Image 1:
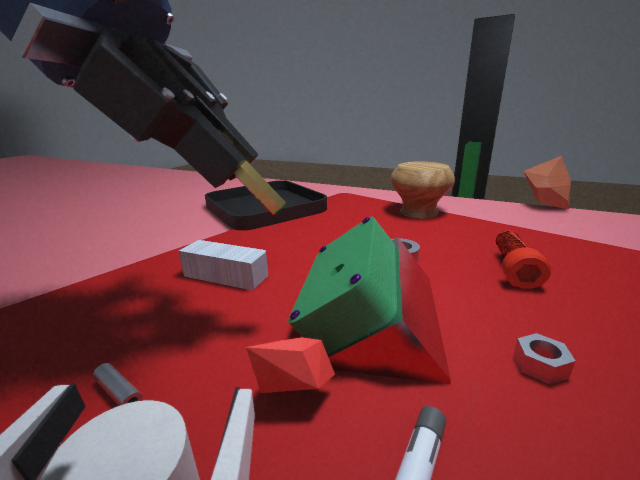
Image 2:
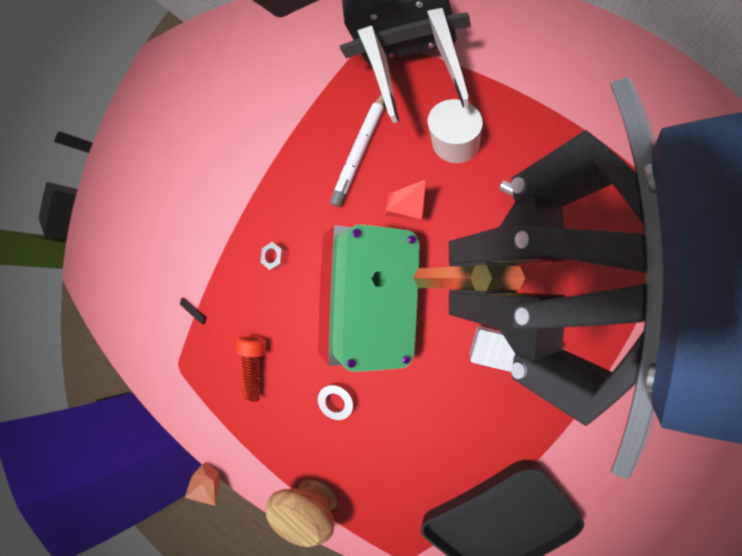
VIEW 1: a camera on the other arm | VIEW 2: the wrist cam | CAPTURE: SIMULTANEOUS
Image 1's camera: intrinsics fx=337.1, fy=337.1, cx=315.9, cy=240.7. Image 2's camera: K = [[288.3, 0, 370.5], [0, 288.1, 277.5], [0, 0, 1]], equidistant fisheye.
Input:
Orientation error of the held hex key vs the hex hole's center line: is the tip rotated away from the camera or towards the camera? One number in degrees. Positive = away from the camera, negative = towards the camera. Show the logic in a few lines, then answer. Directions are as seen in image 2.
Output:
Tip at (421, 278)
30 mm back along its center line: (468, 278)
If it were straight, that would be at (463, 277)
The difference has a component of 4.7 px away from the camera
At about 2.08 px/mm, that's 4.7 / 2.08 = 2.3 mm
Its rear end leans asin(2.3 / 30) = 4° that way, so its tip points towards the camera
Final answer: -4

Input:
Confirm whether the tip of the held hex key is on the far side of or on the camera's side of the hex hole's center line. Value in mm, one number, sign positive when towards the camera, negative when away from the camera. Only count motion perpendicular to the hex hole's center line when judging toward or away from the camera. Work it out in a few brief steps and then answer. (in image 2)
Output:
Image 2: tip at (421, 278), hex hole at (379, 279)
Image 1: tip at (279, 209), hex hole at (337, 269)
Let g be the gap along the axis, d the offset away from image 2's camera, and s the offset downward in image 2
s ≈ -0.3 mm
In image 2 it looks 18.9 mm out along the axis: 0.39 g + 0.92 d = 18.9
In image 1 it looks 40.5 mm out along the axis: 0.95 g + 0.11 d + 0.28 s = 40.5
Solving: g = 42.4 mm, d = 2.6 mm
Final answer: -2.6

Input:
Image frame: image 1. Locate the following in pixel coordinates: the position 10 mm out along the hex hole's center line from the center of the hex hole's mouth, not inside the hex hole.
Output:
(324, 255)

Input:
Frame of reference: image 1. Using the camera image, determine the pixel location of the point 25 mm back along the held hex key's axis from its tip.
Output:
(243, 171)

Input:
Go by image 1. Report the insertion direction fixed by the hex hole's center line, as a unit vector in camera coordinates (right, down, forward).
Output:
[0.62, 0.76, 0.20]

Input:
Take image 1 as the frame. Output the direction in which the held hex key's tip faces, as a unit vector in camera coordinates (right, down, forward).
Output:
[0.68, 0.72, 0.16]

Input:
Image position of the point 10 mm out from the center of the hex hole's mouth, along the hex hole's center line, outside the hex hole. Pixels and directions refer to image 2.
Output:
(386, 279)

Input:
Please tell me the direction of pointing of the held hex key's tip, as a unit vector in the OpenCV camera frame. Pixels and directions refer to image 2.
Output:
[-0.43, 0.00, 0.90]

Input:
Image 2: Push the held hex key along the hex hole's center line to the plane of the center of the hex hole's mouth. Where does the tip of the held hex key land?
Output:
(383, 278)

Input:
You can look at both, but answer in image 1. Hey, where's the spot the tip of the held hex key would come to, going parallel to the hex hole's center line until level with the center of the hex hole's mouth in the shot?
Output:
(332, 272)

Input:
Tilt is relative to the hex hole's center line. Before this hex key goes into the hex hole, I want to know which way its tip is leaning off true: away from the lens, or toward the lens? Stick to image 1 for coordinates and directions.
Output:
Toward the lens

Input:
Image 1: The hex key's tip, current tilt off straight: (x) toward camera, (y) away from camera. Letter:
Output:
x
